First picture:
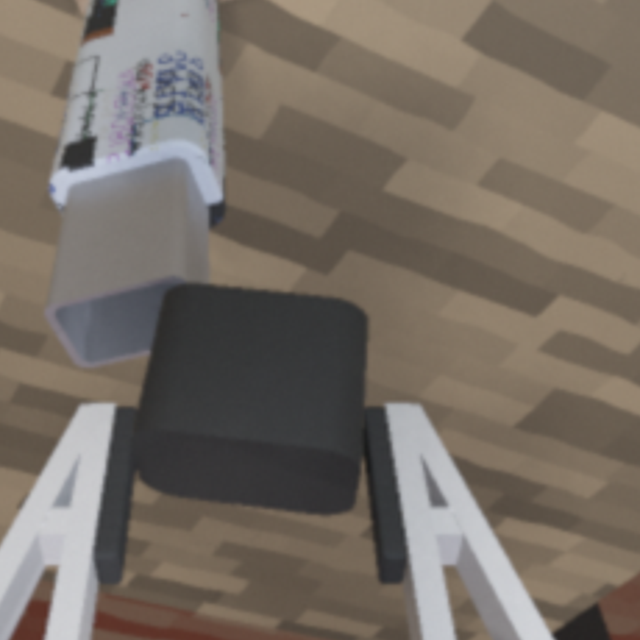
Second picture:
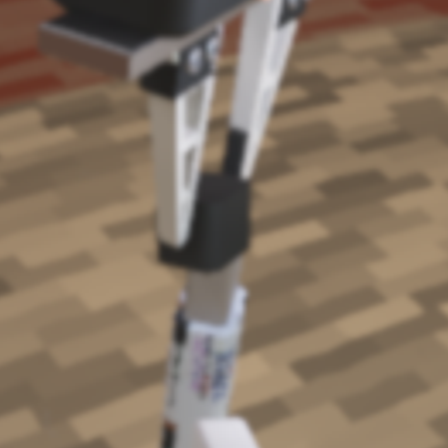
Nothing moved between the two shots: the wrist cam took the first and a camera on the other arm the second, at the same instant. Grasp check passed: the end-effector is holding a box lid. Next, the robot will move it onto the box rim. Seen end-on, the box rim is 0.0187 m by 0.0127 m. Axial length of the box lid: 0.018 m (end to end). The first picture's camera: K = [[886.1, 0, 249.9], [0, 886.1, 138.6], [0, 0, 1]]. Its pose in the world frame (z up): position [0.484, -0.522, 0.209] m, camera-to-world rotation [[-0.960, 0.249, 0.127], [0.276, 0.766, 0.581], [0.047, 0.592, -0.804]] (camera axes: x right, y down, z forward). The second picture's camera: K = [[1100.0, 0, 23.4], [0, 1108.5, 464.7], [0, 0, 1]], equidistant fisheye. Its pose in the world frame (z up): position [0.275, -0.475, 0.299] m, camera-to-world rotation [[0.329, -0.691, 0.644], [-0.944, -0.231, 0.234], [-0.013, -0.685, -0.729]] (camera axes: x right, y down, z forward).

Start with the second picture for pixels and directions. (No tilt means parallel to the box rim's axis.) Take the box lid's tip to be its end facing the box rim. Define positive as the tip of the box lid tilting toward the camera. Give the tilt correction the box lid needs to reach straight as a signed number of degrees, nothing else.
-14
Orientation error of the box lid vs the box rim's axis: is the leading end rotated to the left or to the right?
right
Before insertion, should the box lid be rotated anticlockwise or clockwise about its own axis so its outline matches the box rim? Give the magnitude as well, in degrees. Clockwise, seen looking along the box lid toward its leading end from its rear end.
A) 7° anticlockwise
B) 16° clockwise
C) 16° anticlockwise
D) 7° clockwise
C
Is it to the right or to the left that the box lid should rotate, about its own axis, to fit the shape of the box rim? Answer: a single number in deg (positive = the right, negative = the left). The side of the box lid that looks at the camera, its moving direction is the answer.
16
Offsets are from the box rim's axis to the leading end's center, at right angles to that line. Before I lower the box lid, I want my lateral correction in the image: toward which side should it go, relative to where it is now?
The right.
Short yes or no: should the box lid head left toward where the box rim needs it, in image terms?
No
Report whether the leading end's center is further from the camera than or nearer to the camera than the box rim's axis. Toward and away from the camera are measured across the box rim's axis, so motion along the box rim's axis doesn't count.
nearer
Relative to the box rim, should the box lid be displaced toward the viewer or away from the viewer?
Away from the viewer
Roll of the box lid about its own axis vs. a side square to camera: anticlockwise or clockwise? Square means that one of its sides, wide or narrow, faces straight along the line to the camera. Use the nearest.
clockwise
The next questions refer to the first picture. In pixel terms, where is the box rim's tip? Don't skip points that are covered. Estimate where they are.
(128, 323)
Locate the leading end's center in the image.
(265, 329)
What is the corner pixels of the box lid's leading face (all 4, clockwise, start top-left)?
(159, 277), (372, 299), (360, 376), (172, 355)
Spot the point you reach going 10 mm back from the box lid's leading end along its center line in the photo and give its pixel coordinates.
(254, 407)
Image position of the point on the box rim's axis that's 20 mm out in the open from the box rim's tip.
(117, 463)
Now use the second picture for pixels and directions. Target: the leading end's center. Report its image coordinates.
(204, 253)
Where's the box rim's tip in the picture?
(218, 234)
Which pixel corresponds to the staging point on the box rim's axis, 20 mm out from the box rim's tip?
(226, 171)
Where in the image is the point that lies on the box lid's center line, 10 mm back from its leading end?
(204, 216)
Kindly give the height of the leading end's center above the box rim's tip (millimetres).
5.4
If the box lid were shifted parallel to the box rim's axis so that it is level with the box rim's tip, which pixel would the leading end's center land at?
(202, 271)
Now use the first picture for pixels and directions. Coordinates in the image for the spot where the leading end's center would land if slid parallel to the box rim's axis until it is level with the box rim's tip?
(262, 296)
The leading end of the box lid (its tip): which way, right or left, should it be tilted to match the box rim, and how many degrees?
Left, 10°
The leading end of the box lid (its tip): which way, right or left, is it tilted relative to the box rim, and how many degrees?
Right, 10°
